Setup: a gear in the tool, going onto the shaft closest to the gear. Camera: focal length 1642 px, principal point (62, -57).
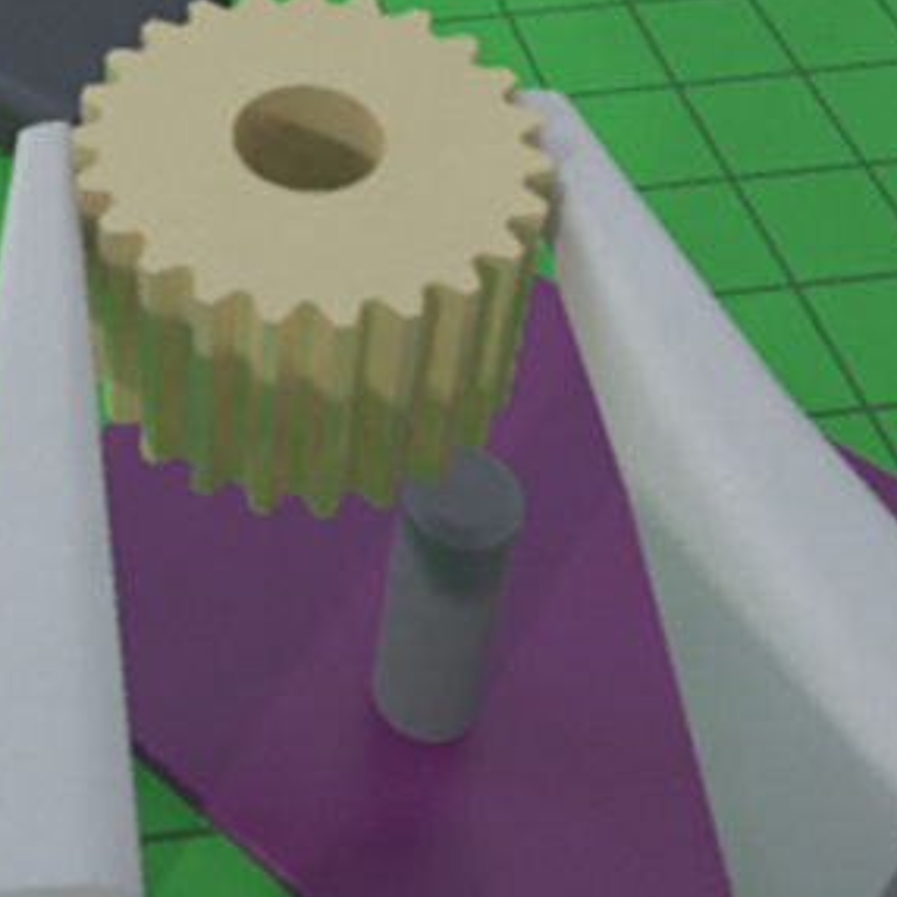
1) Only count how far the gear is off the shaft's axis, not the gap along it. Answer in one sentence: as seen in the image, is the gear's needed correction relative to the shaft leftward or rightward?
Its needed correction is rightward.
